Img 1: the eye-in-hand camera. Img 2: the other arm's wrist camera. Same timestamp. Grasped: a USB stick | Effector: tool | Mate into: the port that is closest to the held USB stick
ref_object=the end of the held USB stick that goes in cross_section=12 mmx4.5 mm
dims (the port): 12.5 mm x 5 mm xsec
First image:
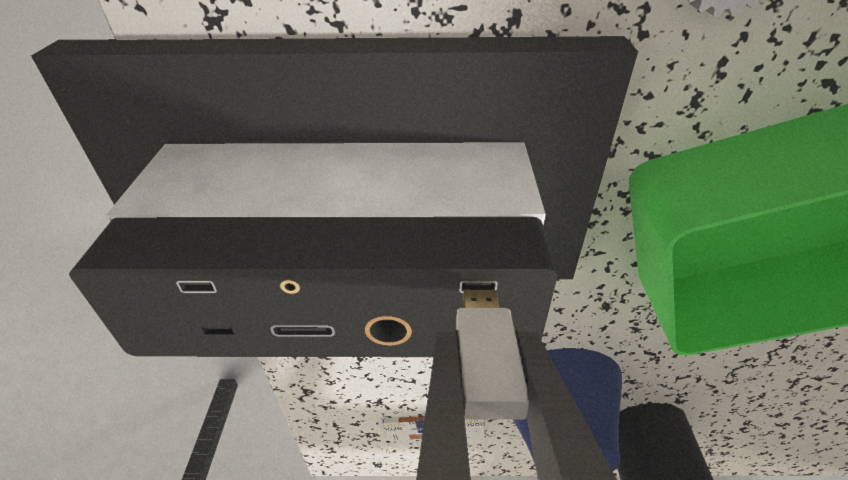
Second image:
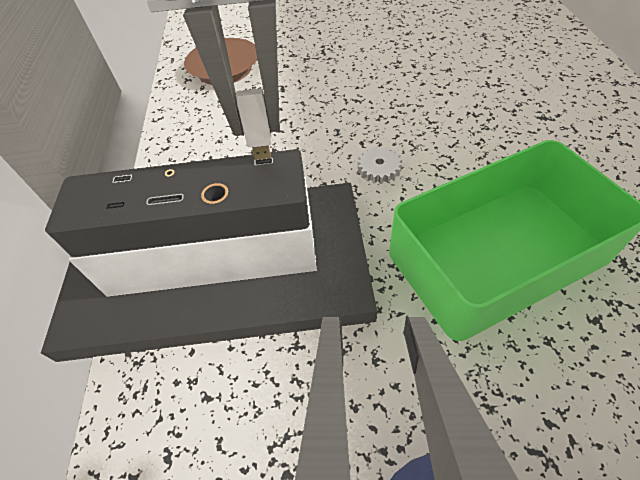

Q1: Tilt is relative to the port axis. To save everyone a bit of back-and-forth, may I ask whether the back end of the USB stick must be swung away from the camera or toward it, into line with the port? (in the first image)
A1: Away
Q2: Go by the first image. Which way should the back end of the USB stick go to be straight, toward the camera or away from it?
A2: Away from the camera, by 8.1°.
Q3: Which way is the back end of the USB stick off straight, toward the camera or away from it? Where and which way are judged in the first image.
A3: Toward the camera, by 8.1°.
